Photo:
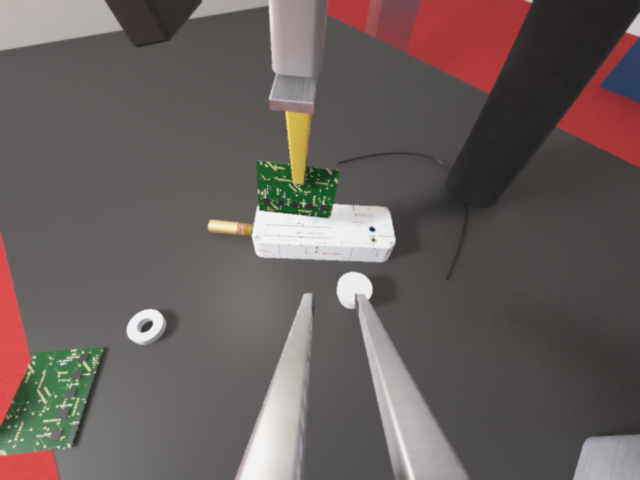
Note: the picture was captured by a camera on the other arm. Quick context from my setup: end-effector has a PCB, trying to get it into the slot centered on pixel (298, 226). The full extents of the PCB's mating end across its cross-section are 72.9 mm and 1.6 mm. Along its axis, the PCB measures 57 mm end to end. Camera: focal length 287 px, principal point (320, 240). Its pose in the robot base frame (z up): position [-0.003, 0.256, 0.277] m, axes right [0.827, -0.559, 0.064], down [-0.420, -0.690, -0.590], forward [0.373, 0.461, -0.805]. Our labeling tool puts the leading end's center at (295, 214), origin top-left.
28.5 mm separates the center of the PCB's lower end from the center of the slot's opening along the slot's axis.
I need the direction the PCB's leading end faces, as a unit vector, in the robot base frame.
[-0.13, -0.09, -0.99]
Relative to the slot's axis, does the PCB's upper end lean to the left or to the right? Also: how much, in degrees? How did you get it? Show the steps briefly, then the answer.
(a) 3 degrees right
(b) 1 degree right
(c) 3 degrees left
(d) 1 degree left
Leading end at (295, 214)
30 mm back along its center line: (296, 190)
If it were straight, that would be at (294, 193)
The difference has a component of 1.9 px to the right
At about 1.08 px/mm, that's 1.9 / 1.08 = 1.8 mm
Its upper end leans asin(1.8 / 30) = 3° that way, so its leading end points to the left
Final answer: a
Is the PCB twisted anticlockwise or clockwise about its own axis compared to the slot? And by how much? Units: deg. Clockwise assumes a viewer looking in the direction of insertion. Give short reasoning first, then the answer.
Across its leading end, its midline runs from (260, 210) to (329, 218)
Matched to the slot, that would run from (260, 211) to (329, 217)
So it's rolled about 2° clockwise
Final answer: clockwise, 2 degrees
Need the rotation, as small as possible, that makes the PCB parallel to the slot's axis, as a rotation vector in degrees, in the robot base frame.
[5, -7, 0]
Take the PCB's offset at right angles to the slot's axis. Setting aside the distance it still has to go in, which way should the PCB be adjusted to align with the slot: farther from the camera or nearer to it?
Farther
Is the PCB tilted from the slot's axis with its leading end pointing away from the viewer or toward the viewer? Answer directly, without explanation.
toward
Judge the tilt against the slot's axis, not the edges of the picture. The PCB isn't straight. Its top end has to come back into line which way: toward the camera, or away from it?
toward
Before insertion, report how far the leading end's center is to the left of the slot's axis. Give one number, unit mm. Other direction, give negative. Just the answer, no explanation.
3.9
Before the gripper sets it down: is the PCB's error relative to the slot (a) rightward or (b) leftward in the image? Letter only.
b
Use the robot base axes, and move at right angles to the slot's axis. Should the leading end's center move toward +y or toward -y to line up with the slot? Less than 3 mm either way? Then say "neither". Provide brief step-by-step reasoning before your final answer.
Move to the right ≈ 3.9 mm, along [0.85, -0.52, 0.00]
Move away from the viewer ≈ 8.1 mm, along [0.52, 0.85, 0.00]
y: 3.9 × -0.52 + 8.1 × 0.85 = 4.9 mm
Final answer: +y
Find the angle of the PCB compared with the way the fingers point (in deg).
10 degrees
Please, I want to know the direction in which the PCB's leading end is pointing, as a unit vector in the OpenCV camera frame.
[-0.12, 0.70, 0.71]
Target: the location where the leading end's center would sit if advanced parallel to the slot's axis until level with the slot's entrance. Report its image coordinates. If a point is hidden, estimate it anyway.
(295, 231)
